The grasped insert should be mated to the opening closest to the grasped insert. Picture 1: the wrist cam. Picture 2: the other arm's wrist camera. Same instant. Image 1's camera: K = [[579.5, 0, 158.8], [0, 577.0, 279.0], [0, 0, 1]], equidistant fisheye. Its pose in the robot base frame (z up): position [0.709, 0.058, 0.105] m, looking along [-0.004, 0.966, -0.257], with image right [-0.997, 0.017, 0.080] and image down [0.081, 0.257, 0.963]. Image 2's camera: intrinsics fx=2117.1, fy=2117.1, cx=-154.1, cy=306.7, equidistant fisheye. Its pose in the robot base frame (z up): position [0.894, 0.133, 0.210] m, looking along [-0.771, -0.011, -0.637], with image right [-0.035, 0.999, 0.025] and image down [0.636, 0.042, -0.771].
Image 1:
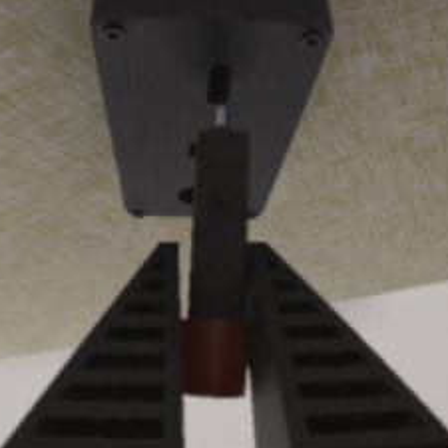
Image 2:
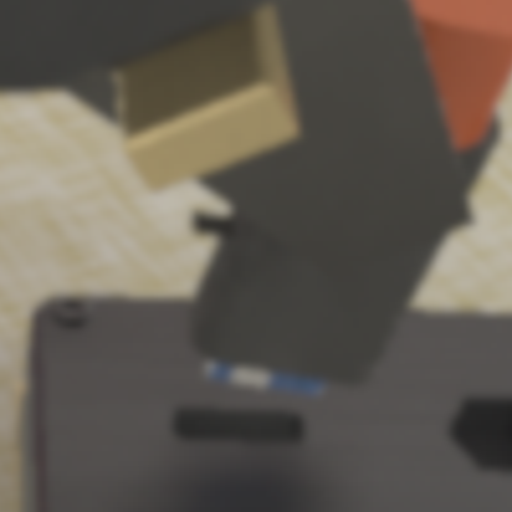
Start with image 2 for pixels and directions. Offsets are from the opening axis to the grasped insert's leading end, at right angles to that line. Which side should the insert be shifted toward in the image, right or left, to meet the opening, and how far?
Left, 1.6 mm

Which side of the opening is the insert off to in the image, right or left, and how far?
Right, 1.6 mm

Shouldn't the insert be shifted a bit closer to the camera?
Yes

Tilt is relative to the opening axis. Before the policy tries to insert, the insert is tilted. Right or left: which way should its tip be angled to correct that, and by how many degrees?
Right, 10 degrees

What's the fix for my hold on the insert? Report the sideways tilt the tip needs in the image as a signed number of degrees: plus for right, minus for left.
10°

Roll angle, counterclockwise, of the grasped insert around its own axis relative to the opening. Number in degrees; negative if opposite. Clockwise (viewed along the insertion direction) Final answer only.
0

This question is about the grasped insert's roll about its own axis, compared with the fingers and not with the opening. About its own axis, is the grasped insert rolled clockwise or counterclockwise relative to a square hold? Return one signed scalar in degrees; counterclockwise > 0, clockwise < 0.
0
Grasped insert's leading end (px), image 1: (221, 118)
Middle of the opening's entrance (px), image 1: (219, 85)
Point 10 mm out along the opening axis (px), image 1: (220, 118)
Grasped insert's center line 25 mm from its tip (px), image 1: (218, 215)
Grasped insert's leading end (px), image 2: (262, 376)
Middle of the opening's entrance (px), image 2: (238, 425)
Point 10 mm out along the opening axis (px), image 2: (250, 373)
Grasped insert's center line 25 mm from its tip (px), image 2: (327, 245)
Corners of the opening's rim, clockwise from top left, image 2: (169, 406), (302, 411), (307, 443), (172, 439)
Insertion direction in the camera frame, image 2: [-0.02, 0.70, 0.71]
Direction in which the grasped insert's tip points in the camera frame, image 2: [-0.18, 0.66, 0.73]
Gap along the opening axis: 9.0 mm
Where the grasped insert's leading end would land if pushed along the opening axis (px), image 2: (251, 422)
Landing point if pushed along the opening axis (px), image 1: (221, 89)

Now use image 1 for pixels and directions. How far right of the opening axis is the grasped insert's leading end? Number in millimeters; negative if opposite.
0.4
